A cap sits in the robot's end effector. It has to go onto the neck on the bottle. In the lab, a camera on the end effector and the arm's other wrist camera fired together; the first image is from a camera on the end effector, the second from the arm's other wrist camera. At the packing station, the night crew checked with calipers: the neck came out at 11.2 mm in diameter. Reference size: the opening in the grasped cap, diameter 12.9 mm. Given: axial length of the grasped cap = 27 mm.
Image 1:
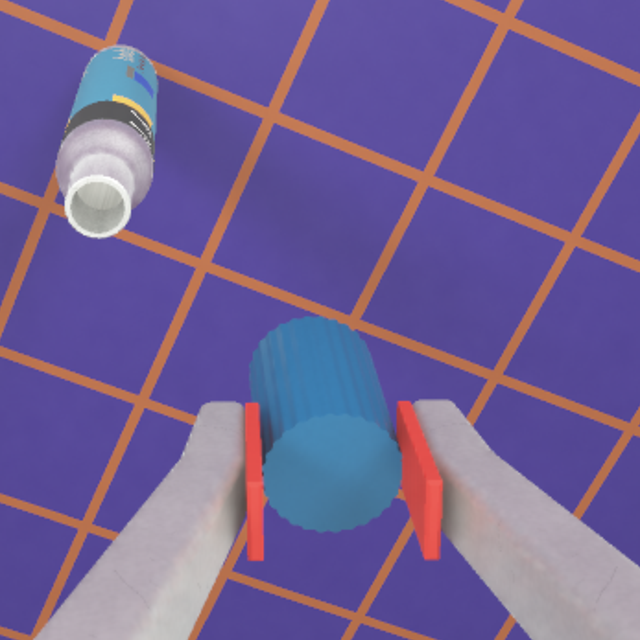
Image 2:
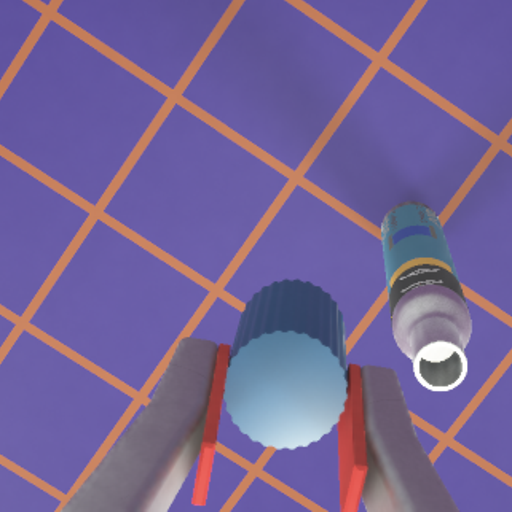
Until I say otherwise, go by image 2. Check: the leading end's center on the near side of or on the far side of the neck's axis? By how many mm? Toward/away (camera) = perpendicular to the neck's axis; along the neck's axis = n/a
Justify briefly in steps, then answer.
Image 2: leading end at (292, 330), neck at (440, 366)
Image 1: leading end at (310, 370), neck at (97, 207)
Let g be the gap along the axis, d the offset away from image 2's camera, and s the offset to the right in image 2
s ≈ -27.5 mm
In image 2 it looks -10.9 mm out along the axis: 0.42 g + 0.9 d + 0.14 s = -10.9
In image 1 it looks 18.0 mm out along the axis: 0.32 g - 0.84 d + 0.43 s = 18.0
Solving: g = 32.6 mm, d = -23.1 mm
So: Near side, 23.1 mm
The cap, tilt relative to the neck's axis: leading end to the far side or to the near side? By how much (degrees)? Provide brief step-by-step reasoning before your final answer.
Leading end at (292, 330)
20 mm back along its center line: (287, 373)
If it were straight, that would be at (285, 381)
The difference has a component of 7.1 px to the near side
At about 6.09 px/mm, that's 7.1 / 6.09 = 1.2 mm
Its rear end leans asin(1.2 / 20) = 3° that way, so its leading end points to the far side
So: Far side, 3°
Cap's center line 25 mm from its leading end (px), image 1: (331, 467)
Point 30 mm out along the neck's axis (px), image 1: (85, 273)
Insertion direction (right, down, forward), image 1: [-0.03, -0.37, 0.93]
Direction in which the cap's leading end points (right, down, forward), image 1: [-0.03, -0.43, 0.90]
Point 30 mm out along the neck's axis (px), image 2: (456, 437)
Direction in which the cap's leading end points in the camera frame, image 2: [0.00, -0.14, 0.99]
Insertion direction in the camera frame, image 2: [0.01, -0.20, 0.98]
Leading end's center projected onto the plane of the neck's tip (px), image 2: (300, 268)
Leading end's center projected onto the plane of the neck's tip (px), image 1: (289, 287)
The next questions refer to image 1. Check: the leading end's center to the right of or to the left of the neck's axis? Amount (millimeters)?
Right, 32.0 mm
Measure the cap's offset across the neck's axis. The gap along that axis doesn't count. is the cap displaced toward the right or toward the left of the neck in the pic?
toward the right
